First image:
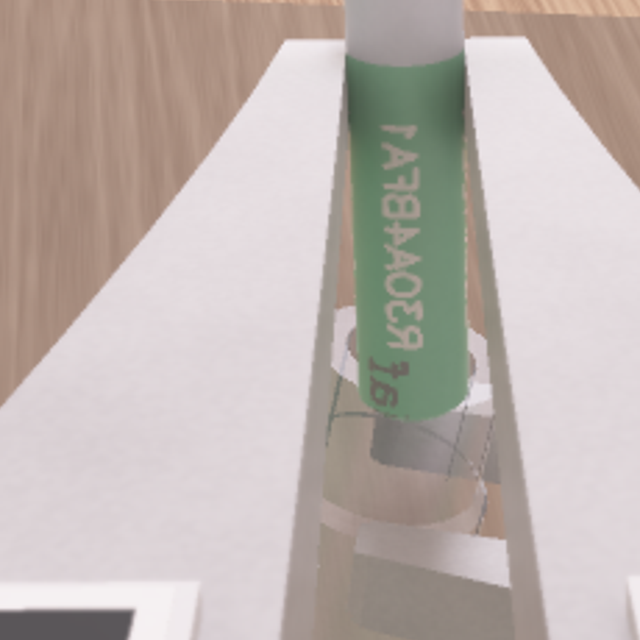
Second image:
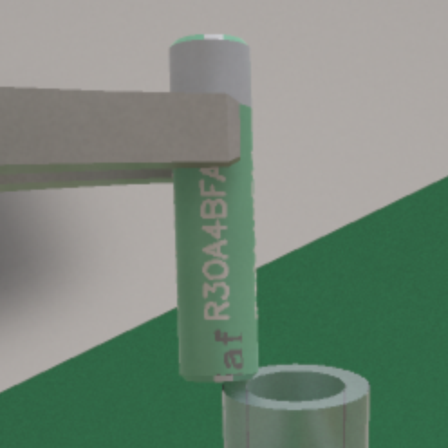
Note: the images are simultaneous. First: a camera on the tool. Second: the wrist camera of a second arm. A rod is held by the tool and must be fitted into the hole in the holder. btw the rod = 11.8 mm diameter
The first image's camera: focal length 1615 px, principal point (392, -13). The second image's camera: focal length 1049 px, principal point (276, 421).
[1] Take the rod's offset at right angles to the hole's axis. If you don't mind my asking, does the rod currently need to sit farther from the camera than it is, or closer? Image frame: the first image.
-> farther

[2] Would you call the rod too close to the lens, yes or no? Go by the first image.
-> Yes

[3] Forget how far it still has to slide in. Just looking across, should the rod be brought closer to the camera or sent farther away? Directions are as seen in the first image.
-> farther away

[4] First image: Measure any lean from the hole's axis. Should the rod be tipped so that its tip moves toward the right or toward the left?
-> Its tip should move toward the left.

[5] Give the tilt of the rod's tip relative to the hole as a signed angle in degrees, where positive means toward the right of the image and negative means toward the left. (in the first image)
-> +13°

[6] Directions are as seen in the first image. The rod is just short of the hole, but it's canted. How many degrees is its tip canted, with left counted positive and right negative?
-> -13°

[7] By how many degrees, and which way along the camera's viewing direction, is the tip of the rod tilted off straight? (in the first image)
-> 2° away from the camera

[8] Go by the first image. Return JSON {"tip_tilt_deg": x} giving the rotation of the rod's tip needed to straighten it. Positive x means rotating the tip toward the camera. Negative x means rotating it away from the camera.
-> {"tip_tilt_deg": 2}
